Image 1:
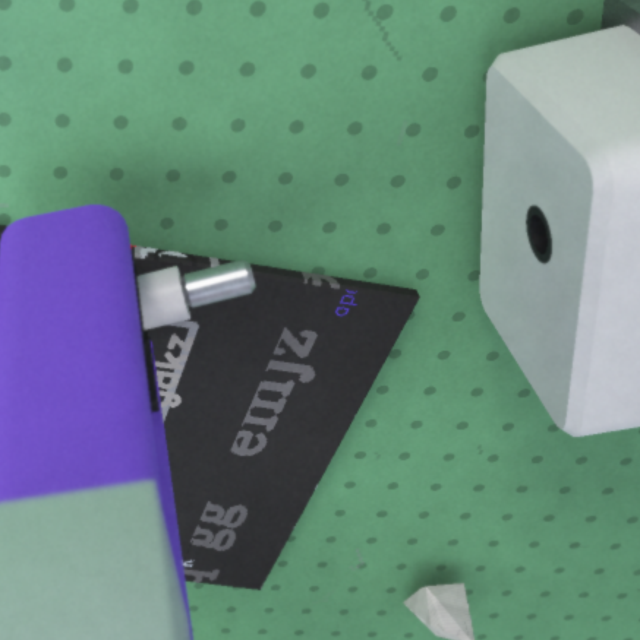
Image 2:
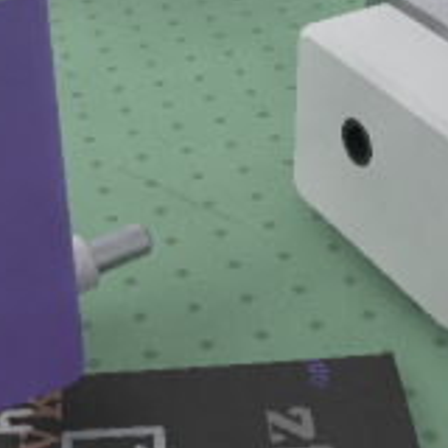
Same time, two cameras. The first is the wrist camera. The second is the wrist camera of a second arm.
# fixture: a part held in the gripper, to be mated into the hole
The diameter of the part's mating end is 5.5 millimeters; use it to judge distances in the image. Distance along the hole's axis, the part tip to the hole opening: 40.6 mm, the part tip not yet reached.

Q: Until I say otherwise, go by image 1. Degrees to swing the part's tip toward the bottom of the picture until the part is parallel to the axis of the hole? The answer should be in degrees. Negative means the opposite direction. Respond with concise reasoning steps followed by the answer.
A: Tip at (252, 275)
10 mm back along its center line: (189, 290)
If it were straight, that would be at (189, 288)
The difference has a component of 2.9 px toward the bottom of the picture
At about 6.3 px/mm, that's 2.9 / 6.3 = 0.5 mm
Its back end leans asin(0.5 / 10) = 3° that way, so its tip points toward the top of the picture
So: 3
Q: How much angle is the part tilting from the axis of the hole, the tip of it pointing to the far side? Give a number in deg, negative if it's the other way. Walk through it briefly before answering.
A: If it were straight, the part would be seen about 86° from end-on
It's seen about 89° from end-on
Its back end leans 89 - 86 = 3° to the far side, so its tip points to the near side
So: -3
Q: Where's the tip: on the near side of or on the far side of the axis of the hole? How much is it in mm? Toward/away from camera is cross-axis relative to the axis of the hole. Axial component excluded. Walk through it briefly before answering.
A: Image 1: tip at (252, 275), hole at (539, 234)
Image 2: tip at (146, 236), hole at (356, 142)
Let g be the gap along the axis, d the offset away from image 1's camera, and s the offset downward in image 1
s ≈ -2.6 mm
In image 1 it looks 39.4 mm out along the axis: 0.94 g + 0.34 d = 39.4
In image 2 it looks 3.1 mm across the axis (down is positive): 1.0 d + 0.04 s = 3.1
Solving: g = 40.8 mm, d = 3.2 mm
So: Far side, 3.2 mm
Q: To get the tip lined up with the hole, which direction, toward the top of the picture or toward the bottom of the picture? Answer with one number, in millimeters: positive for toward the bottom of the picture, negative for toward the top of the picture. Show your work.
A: Tip at (252, 275), hole at (539, 234)
Gap along the axis ≈ 40.6 mm
Pushed straight in, it lands at (527, 219)
Its miss has a component of 17.3 px toward the top of the picture
Scale that way ≈ 6.79 px/mm
Offset = 17.3 / 6.79 = 2.5 mm
So: 2.5
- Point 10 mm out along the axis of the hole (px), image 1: (467, 248)
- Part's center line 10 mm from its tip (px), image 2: (91, 259)
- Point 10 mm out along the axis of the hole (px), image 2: (308, 159)
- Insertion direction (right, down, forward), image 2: [0.89, -0.31, 0.33]
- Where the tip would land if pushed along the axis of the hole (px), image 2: (355, 162)
